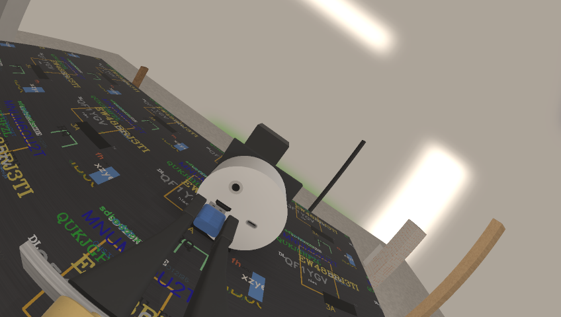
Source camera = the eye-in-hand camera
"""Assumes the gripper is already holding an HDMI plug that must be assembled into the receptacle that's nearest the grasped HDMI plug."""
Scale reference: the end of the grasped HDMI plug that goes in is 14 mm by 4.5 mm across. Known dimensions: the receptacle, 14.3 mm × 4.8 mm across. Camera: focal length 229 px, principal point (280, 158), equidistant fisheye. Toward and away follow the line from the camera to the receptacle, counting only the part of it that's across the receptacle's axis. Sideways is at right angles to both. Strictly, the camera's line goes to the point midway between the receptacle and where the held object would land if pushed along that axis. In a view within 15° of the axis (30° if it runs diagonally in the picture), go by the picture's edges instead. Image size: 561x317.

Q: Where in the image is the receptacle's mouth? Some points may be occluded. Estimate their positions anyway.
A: (222, 206)
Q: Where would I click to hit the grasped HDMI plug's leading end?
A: (217, 207)
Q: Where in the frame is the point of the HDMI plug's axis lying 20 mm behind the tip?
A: (210, 220)
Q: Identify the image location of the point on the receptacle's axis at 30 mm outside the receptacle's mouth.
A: (213, 223)
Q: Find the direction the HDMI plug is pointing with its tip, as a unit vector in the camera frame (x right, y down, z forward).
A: [-0.01, -0.23, 0.97]
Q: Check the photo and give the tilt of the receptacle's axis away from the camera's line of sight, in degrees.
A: 28
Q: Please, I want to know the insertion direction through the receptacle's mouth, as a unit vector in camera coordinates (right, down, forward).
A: [-0.01, -0.23, 0.97]
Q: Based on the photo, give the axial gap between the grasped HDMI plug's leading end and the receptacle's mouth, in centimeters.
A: 1.2
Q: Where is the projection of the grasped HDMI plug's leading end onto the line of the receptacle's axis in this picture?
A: (219, 212)
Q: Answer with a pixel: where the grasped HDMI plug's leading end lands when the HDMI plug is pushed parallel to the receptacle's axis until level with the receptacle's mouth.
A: (220, 201)
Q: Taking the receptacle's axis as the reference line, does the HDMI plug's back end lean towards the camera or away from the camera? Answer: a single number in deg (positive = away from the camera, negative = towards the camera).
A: 0
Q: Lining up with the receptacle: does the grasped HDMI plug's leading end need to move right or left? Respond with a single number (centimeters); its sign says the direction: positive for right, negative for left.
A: +0.3
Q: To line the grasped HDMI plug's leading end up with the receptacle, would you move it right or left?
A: Right
